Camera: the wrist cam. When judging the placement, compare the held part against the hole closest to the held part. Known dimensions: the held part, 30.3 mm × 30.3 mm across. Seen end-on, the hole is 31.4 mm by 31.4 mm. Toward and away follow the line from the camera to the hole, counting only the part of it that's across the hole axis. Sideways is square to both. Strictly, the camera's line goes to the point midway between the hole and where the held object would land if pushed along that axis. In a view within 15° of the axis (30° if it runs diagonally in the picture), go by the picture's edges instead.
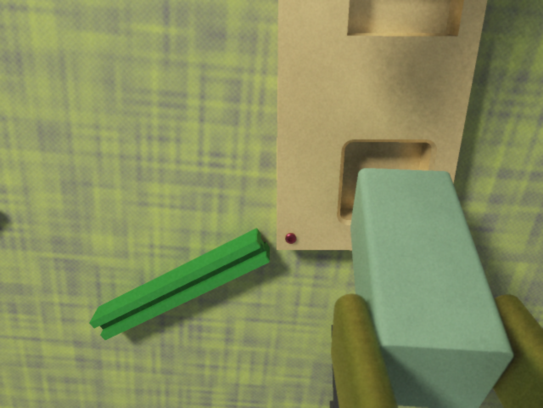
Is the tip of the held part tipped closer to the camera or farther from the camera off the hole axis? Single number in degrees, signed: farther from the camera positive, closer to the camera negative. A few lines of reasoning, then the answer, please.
Tip at (397,203)
50 mm back along its center line: (421,325)
If it were straight, that would be at (445,285)
The difference has a component of 32.0 px farther from the camera
At about 3.04 px/mm, that's 32.0 / 3.04 = 10.5 mm
Its back end leans asin(10.5 / 50) = 12° that way, so its tip points closer to the camera
So: -12
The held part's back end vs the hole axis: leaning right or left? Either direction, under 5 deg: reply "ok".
left
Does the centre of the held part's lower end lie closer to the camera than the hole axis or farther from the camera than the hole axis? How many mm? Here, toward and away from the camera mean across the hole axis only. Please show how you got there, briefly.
Tip at (397,203), hole at (385,184)
Gap along the axis ≈ 9.4 mm
Pushed straight in, it lands at (390,192)
Its miss has a component of 10.1 px farther from the camera
Scale that way ≈ 2.41 px/mm
Offset = 10.1 / 2.41 = 4.2 mm
So: farther, 4.2 mm
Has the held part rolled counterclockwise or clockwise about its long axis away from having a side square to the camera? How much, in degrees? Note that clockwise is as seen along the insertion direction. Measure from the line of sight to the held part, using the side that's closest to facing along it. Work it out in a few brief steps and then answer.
Across its tip, its midline runs from (354,201) to (440,204)
Square to the camera, that would run from (354,210) to (441,194)
So it's rolled about 18° clockwise
So: clockwise, 18 deg
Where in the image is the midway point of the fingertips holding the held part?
(423,330)
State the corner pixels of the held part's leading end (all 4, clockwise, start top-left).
(359,167), (451,170), (431,234), (349,231)
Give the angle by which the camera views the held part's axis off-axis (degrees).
43 deg
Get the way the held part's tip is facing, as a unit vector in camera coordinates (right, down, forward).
[0.07, -0.67, 0.74]
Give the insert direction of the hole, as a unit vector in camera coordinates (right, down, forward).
[0.01, -0.42, 0.91]
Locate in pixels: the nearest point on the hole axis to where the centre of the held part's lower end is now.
(391,194)
